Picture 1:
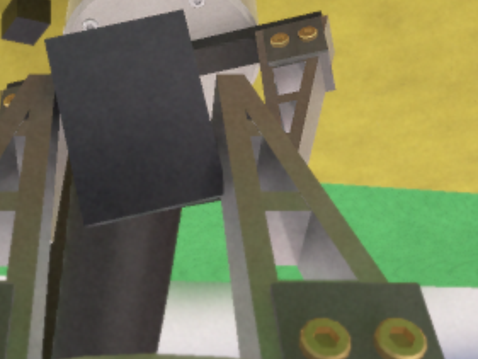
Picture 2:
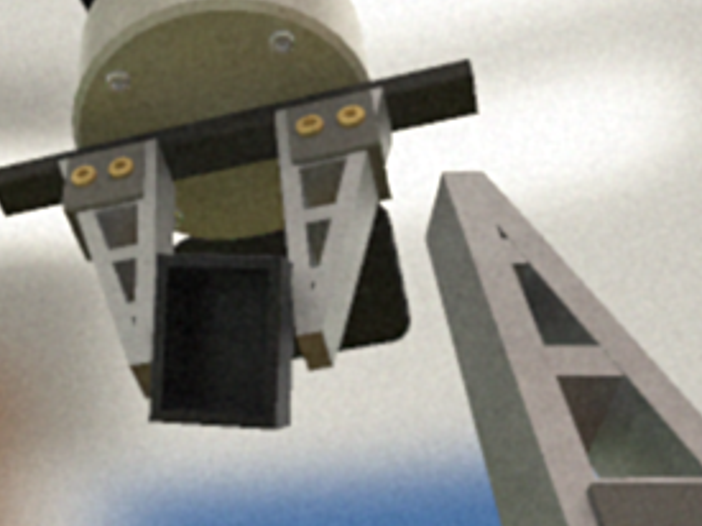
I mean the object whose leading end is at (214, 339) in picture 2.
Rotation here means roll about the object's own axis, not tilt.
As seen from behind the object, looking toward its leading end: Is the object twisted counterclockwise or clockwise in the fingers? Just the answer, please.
counterclockwise
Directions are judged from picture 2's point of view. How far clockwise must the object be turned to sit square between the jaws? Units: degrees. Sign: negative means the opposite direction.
-13
